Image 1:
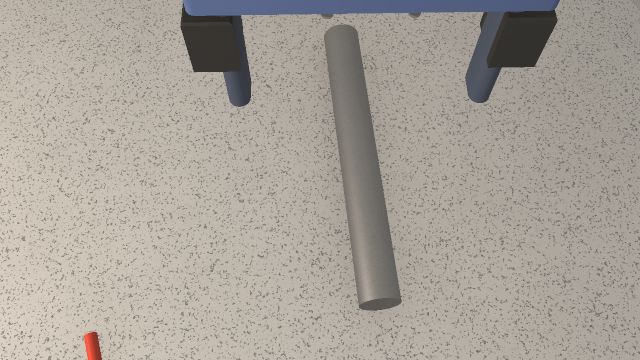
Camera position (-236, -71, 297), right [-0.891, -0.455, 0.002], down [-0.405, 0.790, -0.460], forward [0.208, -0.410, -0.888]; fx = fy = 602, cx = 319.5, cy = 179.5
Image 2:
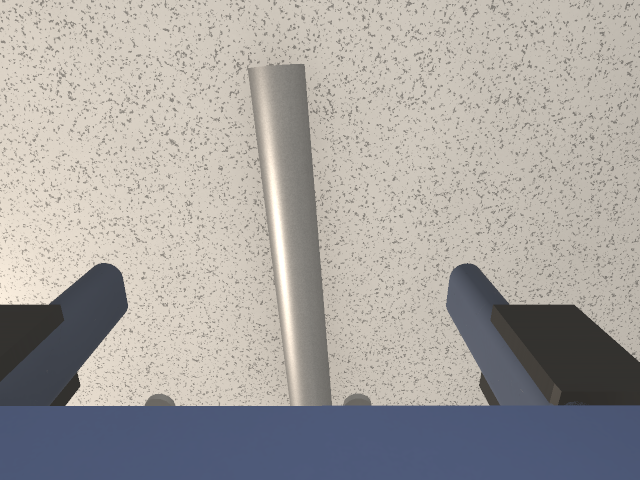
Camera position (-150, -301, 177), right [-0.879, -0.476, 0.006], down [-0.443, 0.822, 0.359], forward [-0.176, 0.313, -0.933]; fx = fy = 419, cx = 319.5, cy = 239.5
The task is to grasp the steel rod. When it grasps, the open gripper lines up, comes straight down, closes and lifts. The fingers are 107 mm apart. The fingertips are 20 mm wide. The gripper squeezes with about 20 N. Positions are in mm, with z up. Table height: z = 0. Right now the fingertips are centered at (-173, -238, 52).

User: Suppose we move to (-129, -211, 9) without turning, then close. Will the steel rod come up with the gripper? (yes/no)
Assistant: no
